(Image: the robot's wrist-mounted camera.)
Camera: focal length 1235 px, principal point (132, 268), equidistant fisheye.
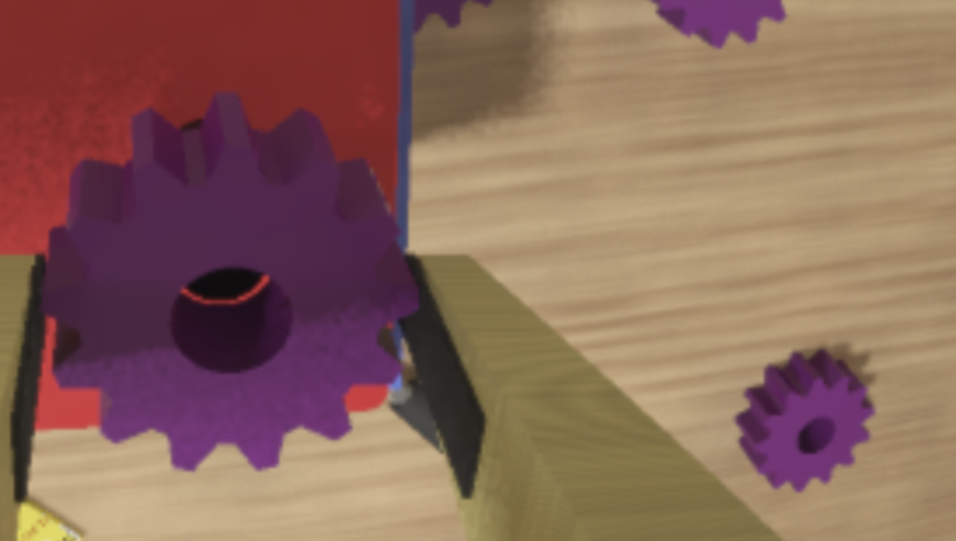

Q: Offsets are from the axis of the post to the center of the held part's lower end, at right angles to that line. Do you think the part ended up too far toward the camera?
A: Yes

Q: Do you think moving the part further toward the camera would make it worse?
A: Yes

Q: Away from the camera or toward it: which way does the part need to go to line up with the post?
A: away
